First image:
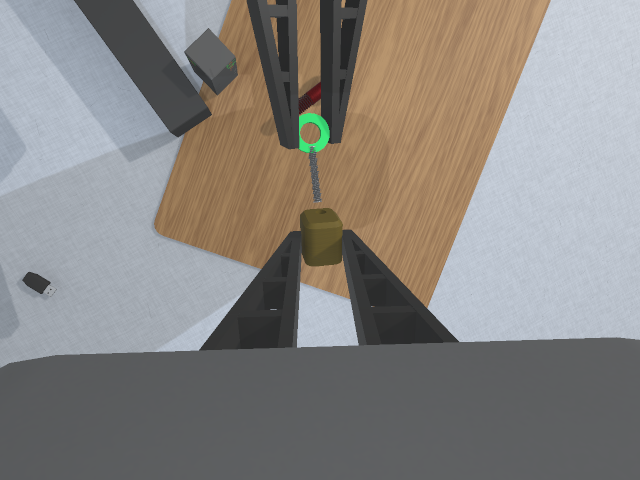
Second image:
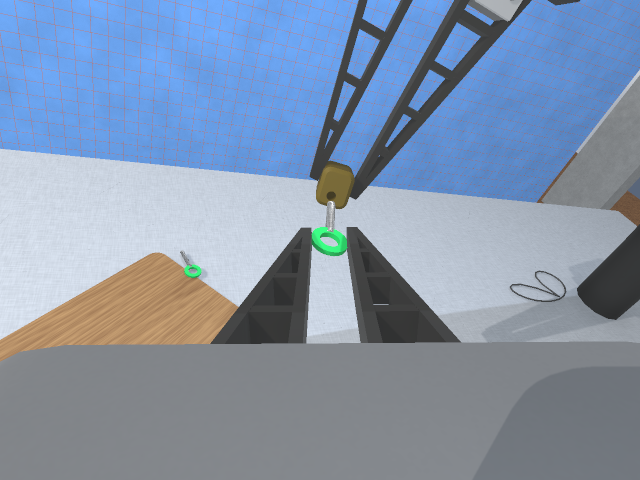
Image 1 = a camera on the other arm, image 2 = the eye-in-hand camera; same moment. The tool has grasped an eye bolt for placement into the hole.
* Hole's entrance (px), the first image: (320, 211)
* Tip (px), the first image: (317, 202)
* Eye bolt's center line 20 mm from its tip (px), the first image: (312, 154)
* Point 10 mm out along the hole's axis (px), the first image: (320, 189)
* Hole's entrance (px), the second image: (331, 196)
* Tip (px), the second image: (331, 204)
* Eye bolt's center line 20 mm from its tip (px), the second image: (329, 229)
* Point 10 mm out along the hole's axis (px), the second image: (331, 201)
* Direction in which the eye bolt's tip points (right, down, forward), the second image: [0.05, -0.62, 0.78]
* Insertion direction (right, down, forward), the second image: [0.01, -0.35, 0.94]
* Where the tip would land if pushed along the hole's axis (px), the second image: (331, 202)
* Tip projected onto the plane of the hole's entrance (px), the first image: (317, 209)
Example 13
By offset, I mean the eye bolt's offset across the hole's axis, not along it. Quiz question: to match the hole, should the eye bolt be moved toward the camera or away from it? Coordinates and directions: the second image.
Toward it
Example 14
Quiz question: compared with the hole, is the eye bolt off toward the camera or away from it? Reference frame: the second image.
Away from it
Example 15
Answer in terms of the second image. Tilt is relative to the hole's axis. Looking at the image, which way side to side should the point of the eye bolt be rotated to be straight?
Left
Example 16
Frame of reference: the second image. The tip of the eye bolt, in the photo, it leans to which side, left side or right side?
right
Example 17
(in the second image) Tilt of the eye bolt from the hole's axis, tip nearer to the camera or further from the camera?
Nearer
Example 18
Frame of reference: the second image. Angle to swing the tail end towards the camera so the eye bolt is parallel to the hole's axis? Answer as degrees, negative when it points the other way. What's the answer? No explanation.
17
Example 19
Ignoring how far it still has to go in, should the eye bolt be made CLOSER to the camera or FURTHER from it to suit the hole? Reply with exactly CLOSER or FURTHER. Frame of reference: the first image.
CLOSER
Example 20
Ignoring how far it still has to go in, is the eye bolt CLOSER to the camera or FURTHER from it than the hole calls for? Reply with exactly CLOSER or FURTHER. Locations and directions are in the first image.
FURTHER
